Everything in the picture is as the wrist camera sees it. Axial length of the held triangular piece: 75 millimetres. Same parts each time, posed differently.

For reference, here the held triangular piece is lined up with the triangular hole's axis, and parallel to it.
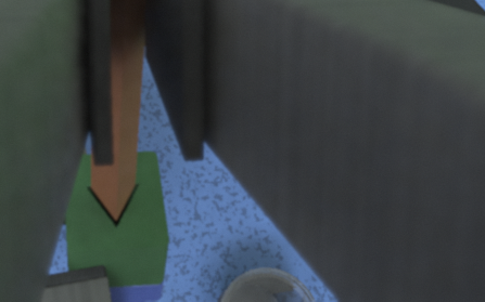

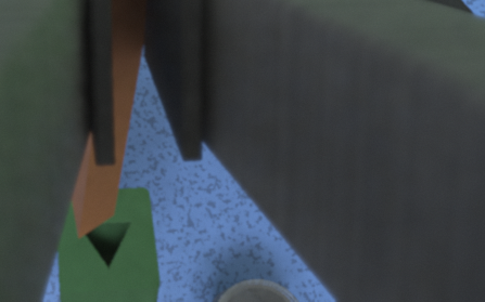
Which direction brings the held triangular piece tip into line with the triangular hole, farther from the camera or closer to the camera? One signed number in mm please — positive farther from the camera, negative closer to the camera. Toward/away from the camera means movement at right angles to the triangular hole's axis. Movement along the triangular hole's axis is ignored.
0.2
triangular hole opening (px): [106, 237]
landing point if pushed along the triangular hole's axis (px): [88, 238]

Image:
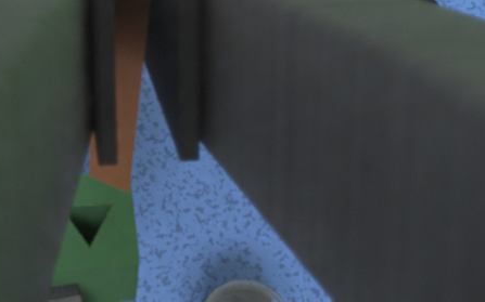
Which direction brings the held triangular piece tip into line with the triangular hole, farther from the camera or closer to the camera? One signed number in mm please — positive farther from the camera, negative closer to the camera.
-5.0
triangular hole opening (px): [87, 218]
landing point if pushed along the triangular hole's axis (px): [113, 197]

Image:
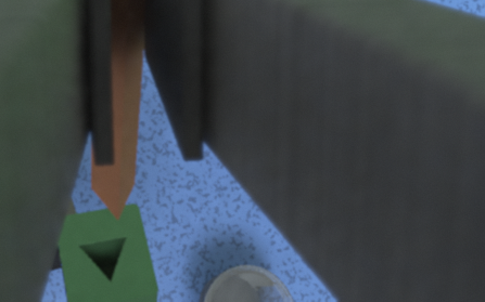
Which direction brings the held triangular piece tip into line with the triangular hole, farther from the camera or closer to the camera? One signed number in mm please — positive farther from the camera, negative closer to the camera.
-0.4
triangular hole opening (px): [105, 254]
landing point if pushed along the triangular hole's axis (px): [115, 252]

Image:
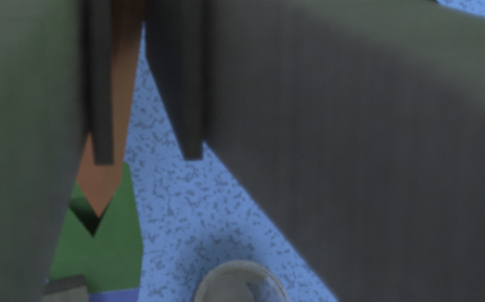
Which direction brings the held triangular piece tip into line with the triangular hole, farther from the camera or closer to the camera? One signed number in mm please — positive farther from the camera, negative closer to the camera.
1.1
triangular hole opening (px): [89, 209]
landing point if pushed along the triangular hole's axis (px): [98, 214]

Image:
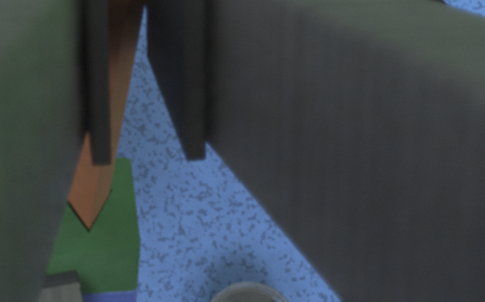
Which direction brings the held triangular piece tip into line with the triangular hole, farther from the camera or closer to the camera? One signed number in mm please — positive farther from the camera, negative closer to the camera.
1.8
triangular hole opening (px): [86, 203]
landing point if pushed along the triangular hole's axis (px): [87, 211]

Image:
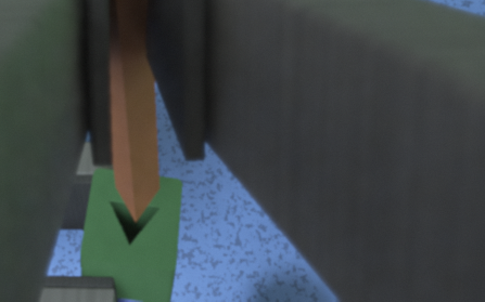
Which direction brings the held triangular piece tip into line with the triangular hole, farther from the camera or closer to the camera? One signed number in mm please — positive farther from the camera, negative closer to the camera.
2.6
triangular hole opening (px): [133, 217]
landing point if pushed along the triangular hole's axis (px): [135, 229]
